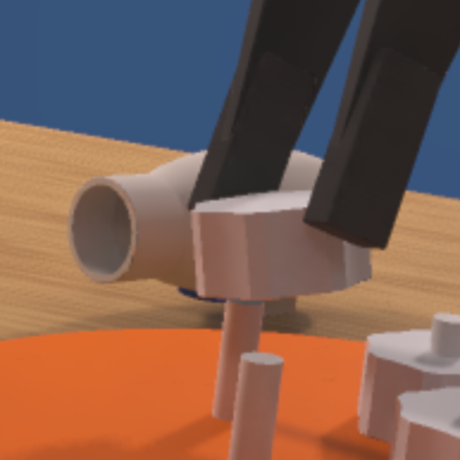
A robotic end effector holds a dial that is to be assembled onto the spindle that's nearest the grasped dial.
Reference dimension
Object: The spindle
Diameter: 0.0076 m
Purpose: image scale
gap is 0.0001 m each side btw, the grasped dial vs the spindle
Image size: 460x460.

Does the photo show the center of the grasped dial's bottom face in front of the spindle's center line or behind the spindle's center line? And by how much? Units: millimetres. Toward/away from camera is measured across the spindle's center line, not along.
8.2 mm in front
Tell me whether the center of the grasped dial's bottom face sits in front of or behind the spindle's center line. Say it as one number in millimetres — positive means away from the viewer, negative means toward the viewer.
-8.2
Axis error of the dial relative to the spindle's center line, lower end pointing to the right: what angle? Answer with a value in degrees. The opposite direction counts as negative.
11
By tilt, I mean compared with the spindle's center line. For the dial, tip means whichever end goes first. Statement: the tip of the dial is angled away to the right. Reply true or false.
true
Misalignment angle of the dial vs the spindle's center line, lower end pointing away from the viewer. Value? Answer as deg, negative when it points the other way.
-4
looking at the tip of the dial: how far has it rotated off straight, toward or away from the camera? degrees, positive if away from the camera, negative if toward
-4°
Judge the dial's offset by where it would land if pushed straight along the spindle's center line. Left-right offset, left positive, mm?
-7.1 mm
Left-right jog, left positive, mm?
7.1 mm
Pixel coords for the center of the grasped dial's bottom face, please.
x=283, y=284
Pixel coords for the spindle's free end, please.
x=245, y=300
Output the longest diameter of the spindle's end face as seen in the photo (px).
38
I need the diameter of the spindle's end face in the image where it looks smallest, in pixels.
9
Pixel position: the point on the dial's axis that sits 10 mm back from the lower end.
x=280, y=234
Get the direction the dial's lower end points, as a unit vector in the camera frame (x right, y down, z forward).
[0.07, 1.00, 0.04]
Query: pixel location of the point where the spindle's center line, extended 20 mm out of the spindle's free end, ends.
x=257, y=202
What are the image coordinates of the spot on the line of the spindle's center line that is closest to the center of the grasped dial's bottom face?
x=249, y=271
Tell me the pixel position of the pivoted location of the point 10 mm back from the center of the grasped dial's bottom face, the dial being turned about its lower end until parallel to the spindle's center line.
x=290, y=234
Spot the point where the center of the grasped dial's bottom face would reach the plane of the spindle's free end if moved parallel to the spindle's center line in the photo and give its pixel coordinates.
x=280, y=314
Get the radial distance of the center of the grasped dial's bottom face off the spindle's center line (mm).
10.9
